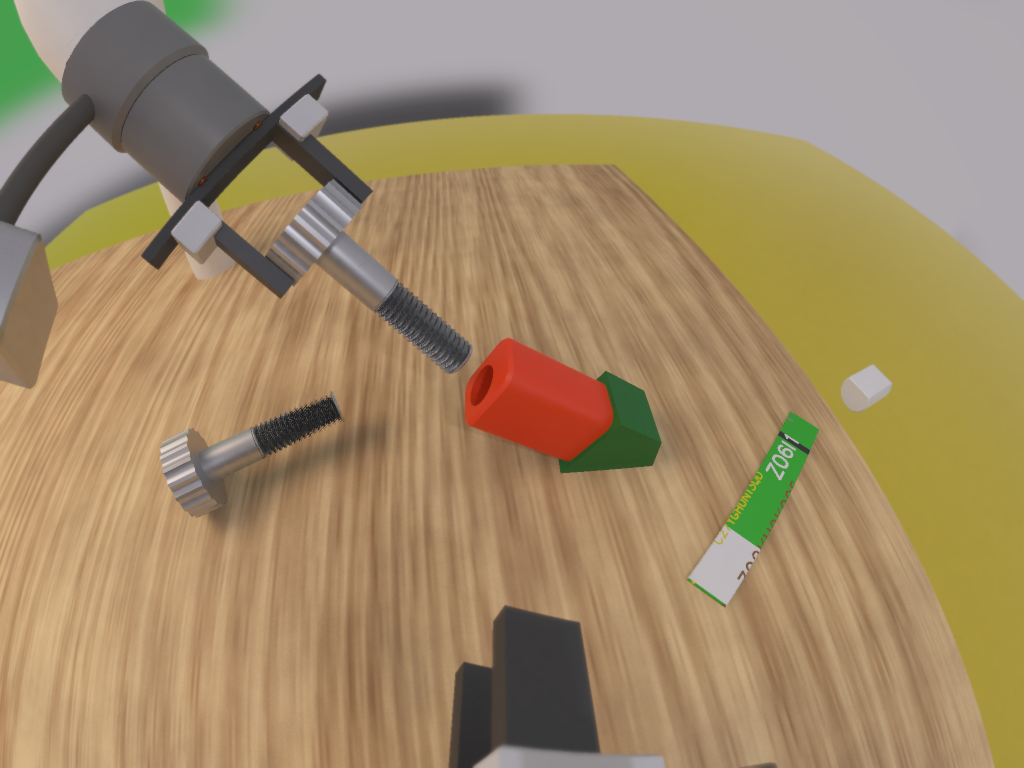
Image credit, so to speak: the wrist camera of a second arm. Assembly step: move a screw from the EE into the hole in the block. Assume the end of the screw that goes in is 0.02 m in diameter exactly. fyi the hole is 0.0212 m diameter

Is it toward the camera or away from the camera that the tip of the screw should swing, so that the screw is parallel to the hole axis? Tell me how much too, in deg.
toward, 6°
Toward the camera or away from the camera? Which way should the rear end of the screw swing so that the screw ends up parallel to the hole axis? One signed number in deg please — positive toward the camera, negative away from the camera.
-6
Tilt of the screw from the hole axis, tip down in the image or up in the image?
down
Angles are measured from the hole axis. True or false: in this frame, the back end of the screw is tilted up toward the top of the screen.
True
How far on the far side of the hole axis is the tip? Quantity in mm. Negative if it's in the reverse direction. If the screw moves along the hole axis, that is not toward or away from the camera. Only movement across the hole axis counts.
18.8
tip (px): [459, 359]
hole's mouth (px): [481, 385]
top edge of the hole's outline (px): [490, 364]
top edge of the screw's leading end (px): [470, 345]
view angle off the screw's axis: 67°
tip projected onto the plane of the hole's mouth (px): [474, 366]
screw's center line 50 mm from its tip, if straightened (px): [370, 320]
